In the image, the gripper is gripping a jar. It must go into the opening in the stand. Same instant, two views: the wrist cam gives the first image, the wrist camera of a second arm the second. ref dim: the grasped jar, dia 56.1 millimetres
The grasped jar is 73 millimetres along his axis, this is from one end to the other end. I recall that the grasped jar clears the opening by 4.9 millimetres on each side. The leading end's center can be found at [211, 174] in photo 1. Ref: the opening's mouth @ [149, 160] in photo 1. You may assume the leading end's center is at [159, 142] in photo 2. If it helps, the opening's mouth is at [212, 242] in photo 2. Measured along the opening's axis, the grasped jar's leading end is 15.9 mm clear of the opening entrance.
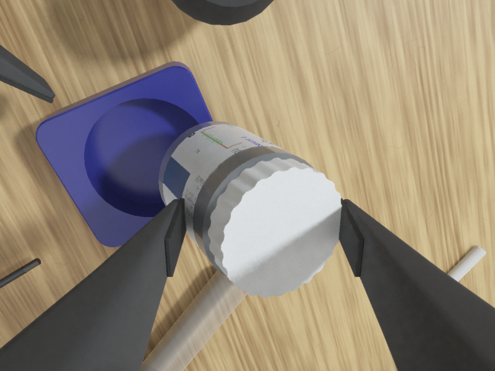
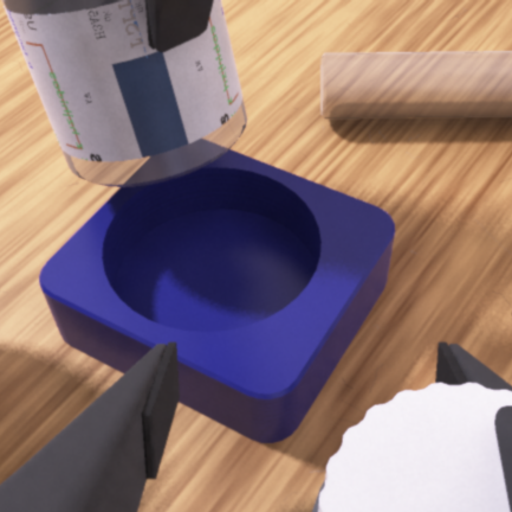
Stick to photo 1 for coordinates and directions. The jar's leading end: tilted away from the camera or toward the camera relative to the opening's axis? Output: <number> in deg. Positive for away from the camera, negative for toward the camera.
-1
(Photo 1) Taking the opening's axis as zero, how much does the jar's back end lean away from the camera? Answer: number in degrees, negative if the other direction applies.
+1
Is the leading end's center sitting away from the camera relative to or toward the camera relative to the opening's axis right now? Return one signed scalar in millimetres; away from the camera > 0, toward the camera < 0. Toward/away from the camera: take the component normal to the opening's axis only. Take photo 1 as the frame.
+4.8
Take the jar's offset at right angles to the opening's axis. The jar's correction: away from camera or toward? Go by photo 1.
Toward the camera.
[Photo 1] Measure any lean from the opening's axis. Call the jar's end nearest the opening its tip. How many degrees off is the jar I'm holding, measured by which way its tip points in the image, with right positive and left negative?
-17°
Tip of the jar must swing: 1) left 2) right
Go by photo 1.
2
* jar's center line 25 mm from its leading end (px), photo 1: [231, 191]
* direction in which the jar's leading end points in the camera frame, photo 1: [-0.45, -0.33, 0.83]
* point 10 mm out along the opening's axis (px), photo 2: [209, 219]
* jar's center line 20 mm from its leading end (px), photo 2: [139, 79]
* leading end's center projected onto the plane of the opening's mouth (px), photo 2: [165, 180]
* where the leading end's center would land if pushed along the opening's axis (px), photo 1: [208, 164]
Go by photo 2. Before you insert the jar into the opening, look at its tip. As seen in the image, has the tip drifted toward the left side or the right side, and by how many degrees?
The right side, 7 degrees
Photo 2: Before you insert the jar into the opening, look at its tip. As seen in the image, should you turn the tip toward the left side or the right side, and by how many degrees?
The left side, 7 degrees
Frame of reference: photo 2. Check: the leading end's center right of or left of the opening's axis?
left
